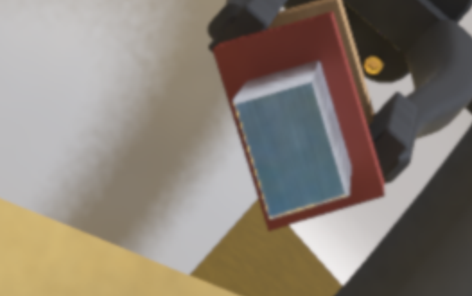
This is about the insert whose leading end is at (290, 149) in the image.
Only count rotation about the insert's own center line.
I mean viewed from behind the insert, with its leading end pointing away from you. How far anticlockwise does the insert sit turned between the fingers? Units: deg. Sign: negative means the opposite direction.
+32

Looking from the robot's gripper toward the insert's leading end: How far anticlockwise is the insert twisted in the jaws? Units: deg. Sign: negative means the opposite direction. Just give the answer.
+32

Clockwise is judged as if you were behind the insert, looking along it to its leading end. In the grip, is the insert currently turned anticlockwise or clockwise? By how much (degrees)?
anticlockwise, 32 degrees

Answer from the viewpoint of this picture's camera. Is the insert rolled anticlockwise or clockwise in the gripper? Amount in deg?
clockwise, 32 degrees

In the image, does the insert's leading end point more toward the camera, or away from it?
toward
